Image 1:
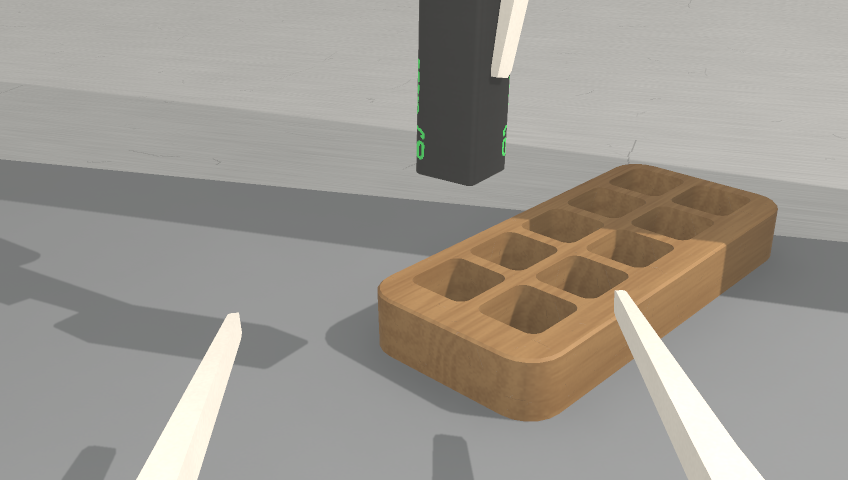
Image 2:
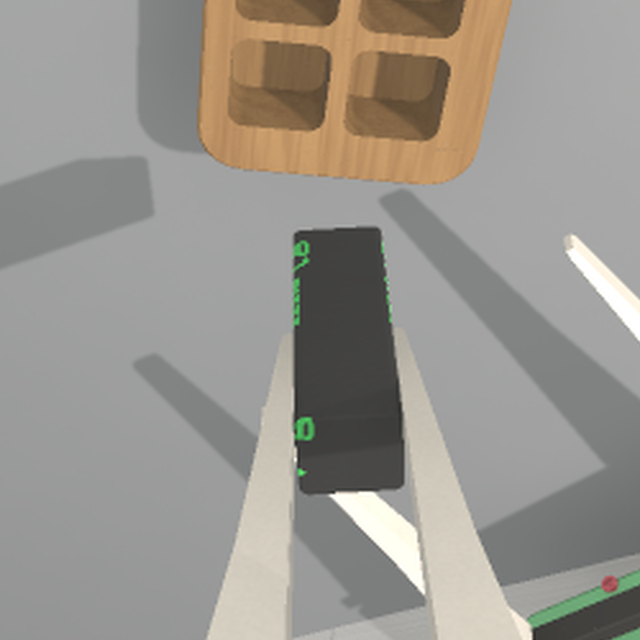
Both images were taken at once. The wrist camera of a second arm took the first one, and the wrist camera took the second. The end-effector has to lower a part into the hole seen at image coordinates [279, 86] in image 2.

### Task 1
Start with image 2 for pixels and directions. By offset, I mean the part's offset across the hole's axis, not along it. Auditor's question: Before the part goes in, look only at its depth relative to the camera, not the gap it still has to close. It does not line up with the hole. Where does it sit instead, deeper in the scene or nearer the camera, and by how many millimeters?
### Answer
Deeper in the scene, 15.5 mm
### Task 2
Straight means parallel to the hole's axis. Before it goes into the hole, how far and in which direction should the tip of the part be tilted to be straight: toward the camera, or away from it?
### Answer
3° toward the camera
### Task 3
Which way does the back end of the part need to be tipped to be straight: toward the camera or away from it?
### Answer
The back end needs to be tipped away from the camera.
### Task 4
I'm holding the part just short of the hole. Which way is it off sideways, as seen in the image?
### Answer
Right.
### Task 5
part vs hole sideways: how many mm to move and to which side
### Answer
11.7 mm, left
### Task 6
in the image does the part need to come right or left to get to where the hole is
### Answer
left
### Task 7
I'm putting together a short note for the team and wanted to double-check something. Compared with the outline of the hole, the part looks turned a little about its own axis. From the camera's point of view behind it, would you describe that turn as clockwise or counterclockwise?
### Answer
Counterclockwise
